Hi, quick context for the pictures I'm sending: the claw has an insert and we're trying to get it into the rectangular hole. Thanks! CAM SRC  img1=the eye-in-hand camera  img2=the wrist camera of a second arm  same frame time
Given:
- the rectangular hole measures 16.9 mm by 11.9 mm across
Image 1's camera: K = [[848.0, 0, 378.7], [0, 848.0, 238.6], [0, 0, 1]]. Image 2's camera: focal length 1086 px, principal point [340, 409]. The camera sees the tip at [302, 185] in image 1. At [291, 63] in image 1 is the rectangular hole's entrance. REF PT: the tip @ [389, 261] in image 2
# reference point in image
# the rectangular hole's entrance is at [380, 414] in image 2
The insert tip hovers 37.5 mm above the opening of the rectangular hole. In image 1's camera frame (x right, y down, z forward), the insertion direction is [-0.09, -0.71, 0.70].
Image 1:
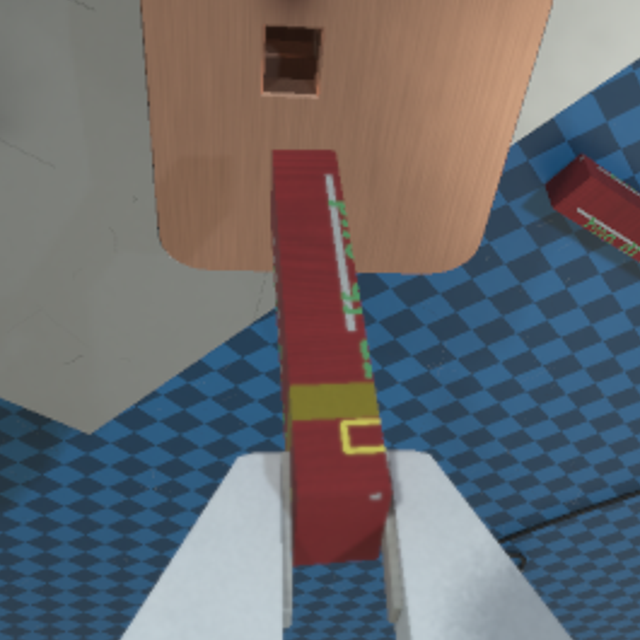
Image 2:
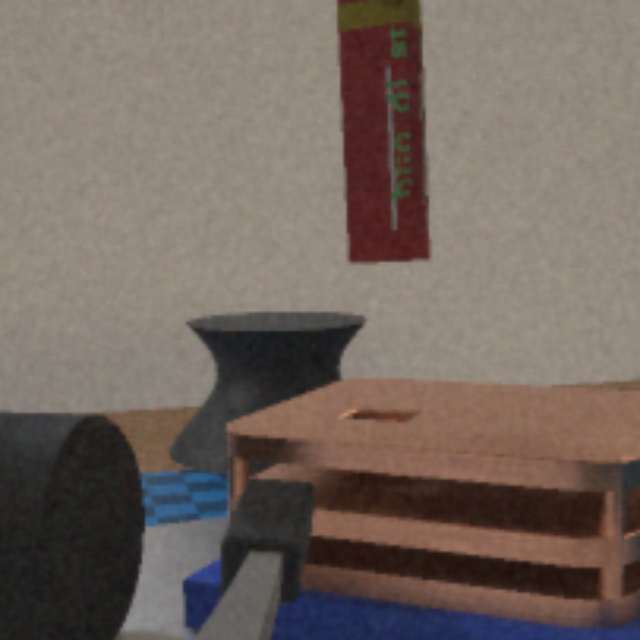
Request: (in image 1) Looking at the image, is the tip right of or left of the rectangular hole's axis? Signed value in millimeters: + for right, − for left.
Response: 1.0

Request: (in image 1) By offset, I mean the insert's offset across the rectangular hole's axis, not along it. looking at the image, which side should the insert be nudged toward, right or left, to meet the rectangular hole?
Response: left

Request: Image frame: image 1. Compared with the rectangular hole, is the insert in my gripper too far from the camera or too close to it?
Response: It's too far from the camera.

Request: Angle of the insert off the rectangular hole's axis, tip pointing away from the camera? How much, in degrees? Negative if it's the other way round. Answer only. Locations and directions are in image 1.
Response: 3

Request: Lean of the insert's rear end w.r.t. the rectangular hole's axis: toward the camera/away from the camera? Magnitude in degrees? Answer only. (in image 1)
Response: toward, 3°

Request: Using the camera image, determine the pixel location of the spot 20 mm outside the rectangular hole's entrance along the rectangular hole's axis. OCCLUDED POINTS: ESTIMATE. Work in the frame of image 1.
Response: [294, 119]

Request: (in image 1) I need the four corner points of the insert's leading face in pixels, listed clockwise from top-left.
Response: [272, 149], [335, 150], [329, 218], [270, 219]

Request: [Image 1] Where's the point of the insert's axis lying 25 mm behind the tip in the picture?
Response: [312, 278]

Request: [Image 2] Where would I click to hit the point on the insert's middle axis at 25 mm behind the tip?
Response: [385, 155]

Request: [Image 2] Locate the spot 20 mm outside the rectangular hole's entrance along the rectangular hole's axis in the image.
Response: [379, 334]

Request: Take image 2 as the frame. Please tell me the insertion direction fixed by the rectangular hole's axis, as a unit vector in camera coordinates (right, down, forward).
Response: [0.02, 0.98, 0.19]

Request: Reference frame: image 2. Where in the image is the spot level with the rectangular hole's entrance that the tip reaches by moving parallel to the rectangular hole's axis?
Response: [391, 414]

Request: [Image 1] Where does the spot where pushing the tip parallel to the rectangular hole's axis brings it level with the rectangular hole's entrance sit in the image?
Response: [296, 72]
